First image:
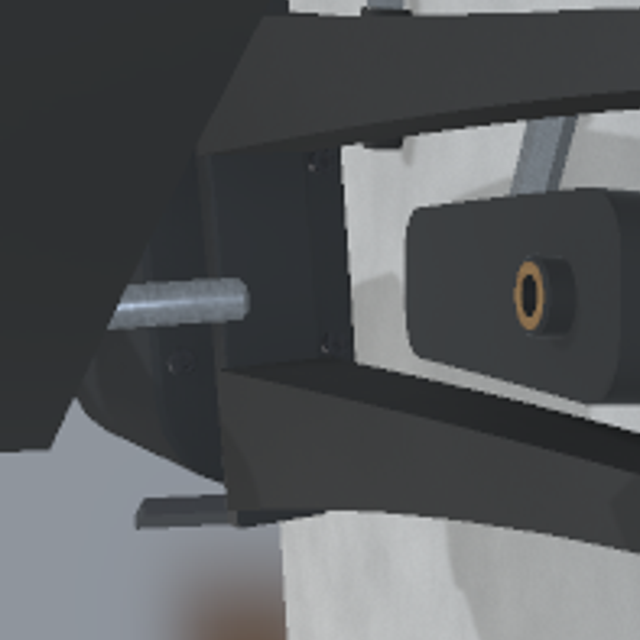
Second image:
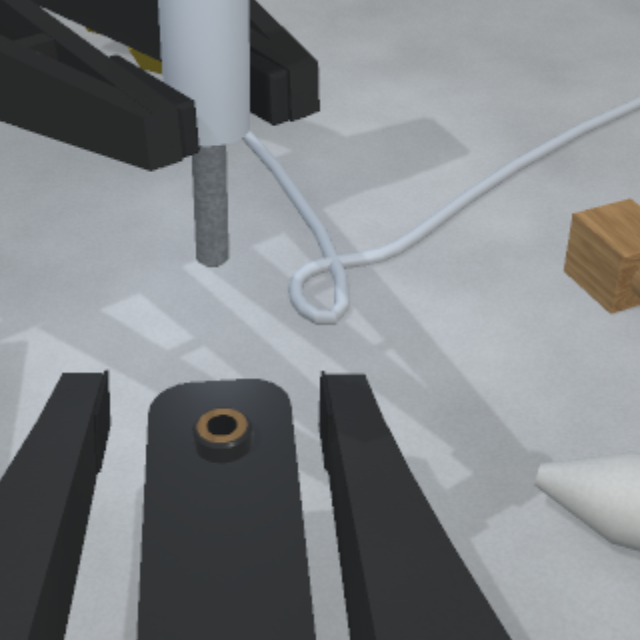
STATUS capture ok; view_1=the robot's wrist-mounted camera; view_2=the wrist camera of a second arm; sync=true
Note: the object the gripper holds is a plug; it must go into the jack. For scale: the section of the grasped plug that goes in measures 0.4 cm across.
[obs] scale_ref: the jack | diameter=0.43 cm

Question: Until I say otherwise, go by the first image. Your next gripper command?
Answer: Tilt the plug's back end 2.1° up in the image, pivoting on its tip. Move the plug 0.5 mm up in the image and 0.7 mm closer to the camera. Then slide it straight in.
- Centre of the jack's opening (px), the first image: [529, 295]
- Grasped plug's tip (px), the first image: [245, 298]
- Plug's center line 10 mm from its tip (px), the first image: [138, 305]
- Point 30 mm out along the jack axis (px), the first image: [227, 293]
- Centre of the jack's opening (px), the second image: [222, 425]
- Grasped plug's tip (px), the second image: [212, 261]
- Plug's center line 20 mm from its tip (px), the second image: [207, 110]
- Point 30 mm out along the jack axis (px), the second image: [207, 245]
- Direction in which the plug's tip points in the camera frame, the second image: [-0.03, 0.82, 0.57]
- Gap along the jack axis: 28.2 mm
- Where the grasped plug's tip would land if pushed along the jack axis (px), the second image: [225, 428]
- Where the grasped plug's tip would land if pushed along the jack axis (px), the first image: [526, 300]
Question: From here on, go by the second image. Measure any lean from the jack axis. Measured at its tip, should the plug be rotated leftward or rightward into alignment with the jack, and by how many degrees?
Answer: Rightward, 2.1°
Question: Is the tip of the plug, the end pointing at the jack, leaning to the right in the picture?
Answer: No
